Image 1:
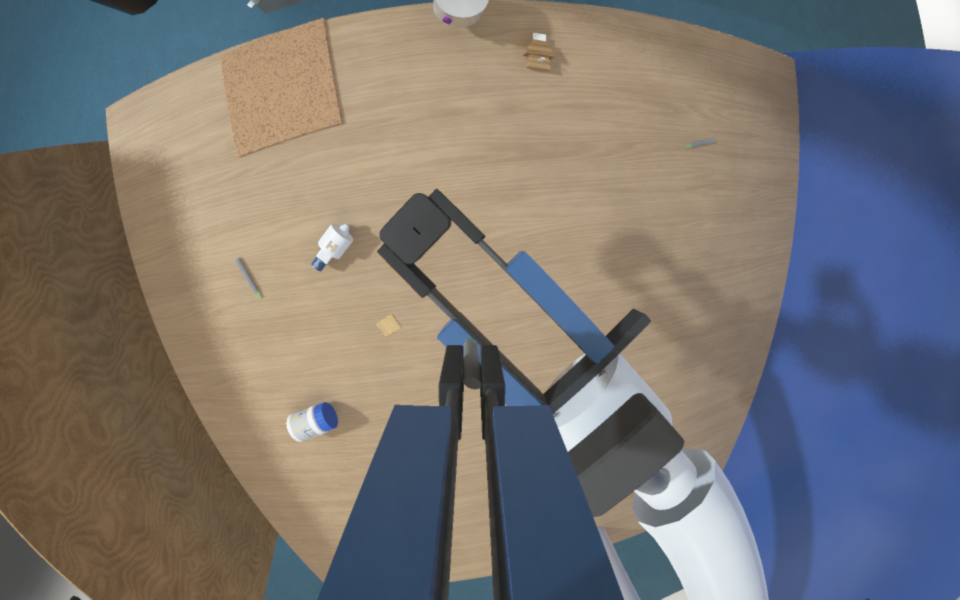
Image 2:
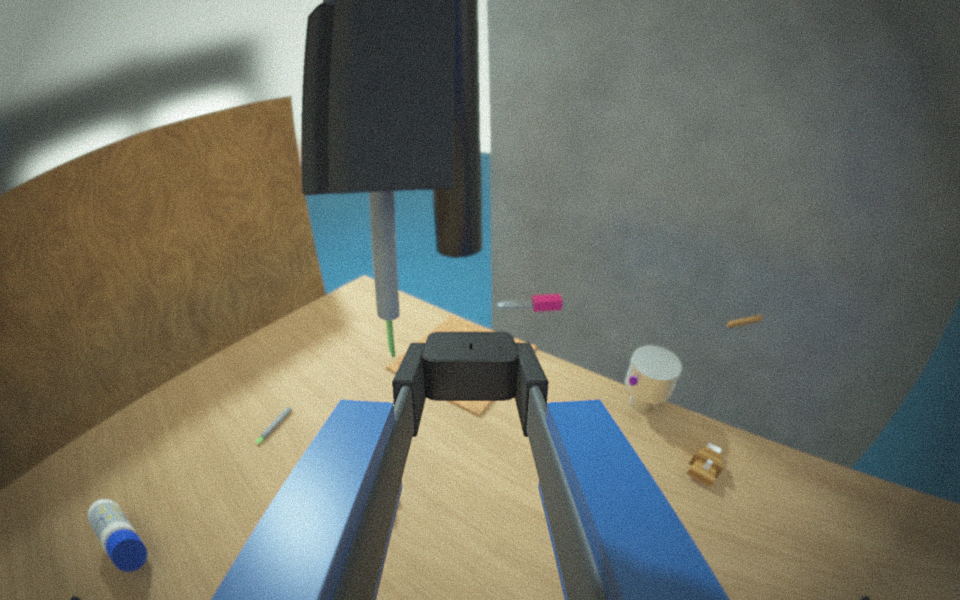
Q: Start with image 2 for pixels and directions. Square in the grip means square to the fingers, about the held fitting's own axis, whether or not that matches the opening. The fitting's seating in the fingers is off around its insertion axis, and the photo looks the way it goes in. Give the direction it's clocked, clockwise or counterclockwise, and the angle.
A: clockwise, 23°
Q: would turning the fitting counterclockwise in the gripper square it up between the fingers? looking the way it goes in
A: yes
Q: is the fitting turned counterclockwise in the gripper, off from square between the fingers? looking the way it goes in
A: no
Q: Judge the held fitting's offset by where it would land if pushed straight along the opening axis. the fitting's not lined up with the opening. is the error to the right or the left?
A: to the left
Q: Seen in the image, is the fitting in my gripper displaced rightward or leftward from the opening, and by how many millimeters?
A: Leftward, 20 mm
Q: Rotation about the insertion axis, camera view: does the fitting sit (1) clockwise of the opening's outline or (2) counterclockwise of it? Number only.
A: 2
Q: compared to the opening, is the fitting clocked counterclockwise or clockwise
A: counterclockwise
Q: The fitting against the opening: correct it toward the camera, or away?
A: away
